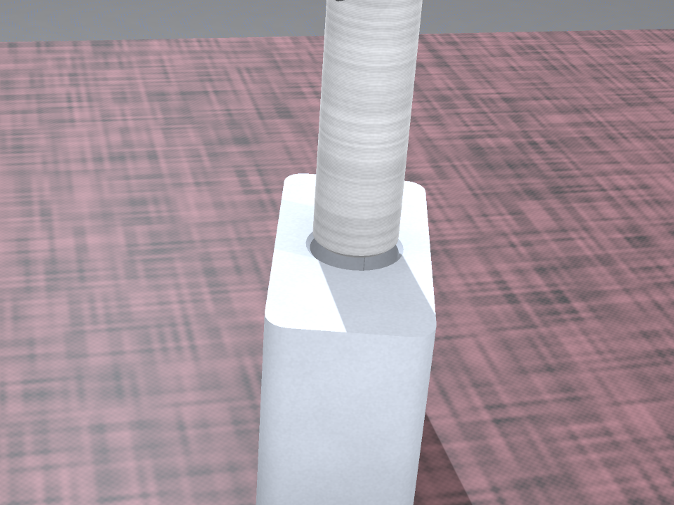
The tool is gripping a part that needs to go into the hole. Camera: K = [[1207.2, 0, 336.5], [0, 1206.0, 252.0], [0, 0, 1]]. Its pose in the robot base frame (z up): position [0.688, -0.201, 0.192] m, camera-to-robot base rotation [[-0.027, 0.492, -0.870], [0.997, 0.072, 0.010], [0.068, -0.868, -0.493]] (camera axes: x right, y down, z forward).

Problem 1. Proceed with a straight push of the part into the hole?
Yes. It's lined up and straight, so slide it straight in.

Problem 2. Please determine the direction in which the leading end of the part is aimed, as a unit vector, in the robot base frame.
[0.00, 0.00, -1.00]

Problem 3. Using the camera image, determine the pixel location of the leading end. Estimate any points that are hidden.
(355, 238)

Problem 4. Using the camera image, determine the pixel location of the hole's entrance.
(354, 245)

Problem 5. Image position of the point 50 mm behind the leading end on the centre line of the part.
(371, 31)

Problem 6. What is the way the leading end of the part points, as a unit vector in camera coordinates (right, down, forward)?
[-0.06, 0.87, 0.49]

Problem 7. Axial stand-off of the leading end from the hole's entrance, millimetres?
1.6 mm

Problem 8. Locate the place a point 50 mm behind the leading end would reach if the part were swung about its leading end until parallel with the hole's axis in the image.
(373, 31)

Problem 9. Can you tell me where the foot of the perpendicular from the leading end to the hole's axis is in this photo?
(355, 239)

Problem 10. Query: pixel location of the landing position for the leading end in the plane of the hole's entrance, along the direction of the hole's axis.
(354, 245)
